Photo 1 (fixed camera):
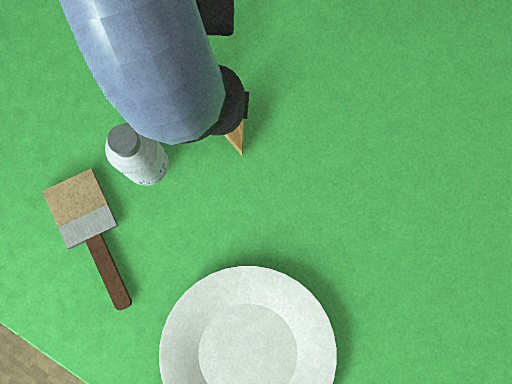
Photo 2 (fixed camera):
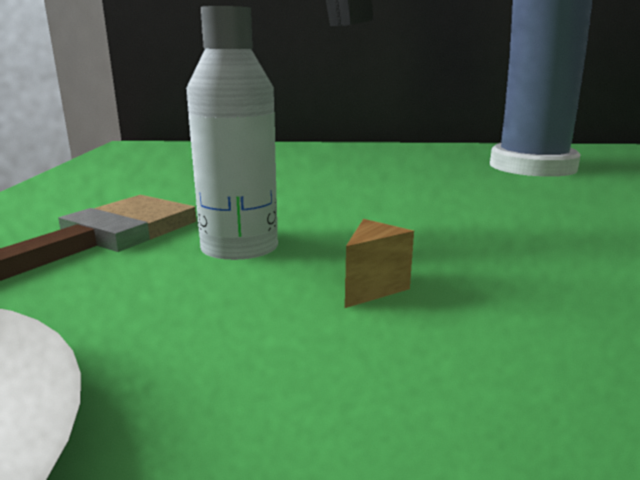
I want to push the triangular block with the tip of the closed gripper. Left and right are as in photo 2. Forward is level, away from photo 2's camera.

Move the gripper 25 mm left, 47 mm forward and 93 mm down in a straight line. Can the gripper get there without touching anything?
No
